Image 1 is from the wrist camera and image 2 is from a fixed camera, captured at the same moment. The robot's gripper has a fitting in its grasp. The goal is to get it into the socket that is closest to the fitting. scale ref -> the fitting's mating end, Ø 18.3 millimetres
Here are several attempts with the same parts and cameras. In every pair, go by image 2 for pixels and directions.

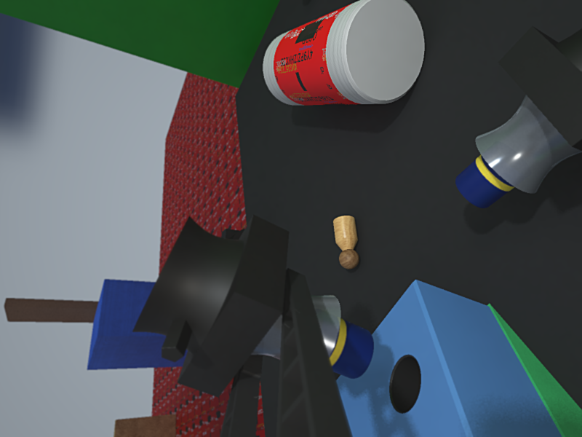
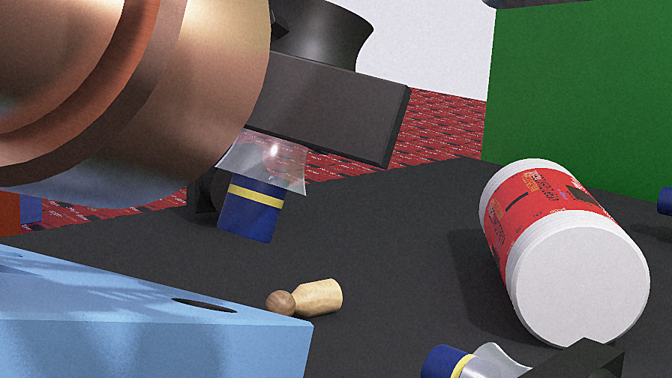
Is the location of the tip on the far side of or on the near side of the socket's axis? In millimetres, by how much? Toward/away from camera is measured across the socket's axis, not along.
Near side, 6.2 mm
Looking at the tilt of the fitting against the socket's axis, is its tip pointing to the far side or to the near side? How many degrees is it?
Far side, 3°
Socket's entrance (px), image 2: [204, 305]

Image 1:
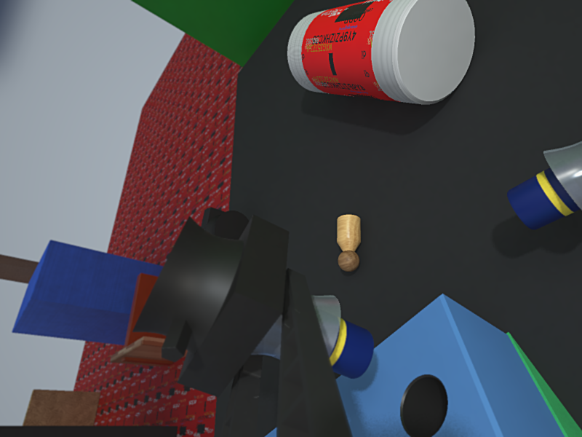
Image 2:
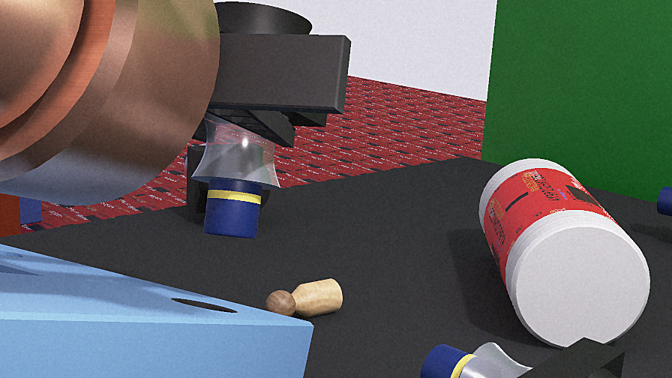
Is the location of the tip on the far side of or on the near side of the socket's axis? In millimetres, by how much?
Far side, 12.5 mm
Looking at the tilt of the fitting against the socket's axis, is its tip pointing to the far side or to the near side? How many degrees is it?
Near side, 2°
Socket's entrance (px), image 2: [204, 305]
